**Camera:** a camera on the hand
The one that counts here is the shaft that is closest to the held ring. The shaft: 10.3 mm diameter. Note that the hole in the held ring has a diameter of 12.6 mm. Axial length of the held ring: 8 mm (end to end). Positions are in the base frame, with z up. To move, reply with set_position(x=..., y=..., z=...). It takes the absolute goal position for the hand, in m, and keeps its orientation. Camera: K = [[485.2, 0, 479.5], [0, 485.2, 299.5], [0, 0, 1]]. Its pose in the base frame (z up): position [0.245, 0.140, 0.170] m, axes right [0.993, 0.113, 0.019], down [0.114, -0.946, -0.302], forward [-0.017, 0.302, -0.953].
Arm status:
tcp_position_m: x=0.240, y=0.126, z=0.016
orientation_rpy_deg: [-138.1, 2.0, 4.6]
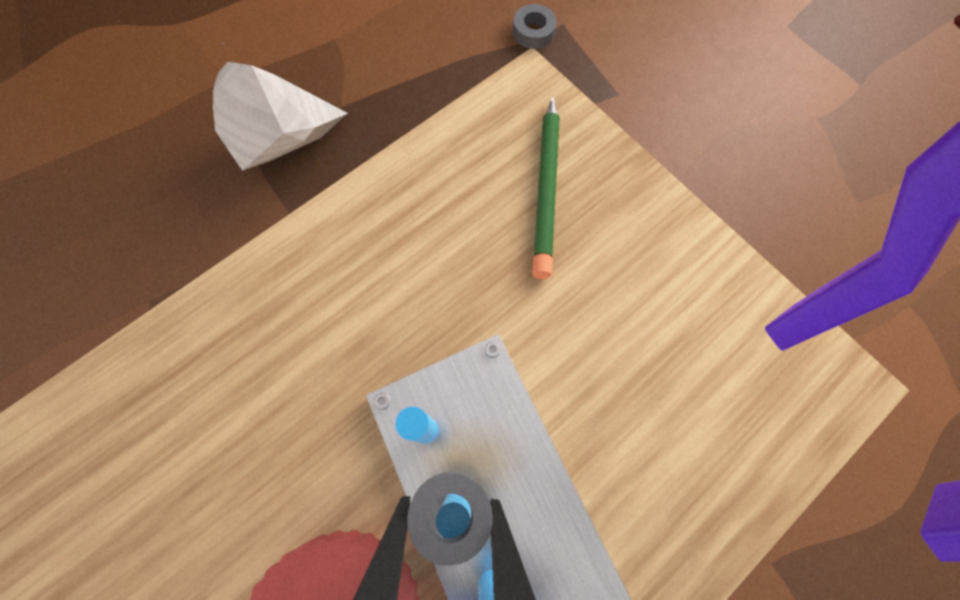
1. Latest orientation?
[-138.1, 2.0, 4.6]
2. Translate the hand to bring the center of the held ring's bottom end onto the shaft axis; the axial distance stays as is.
set_position(x=0.241, y=0.124, z=0.016)
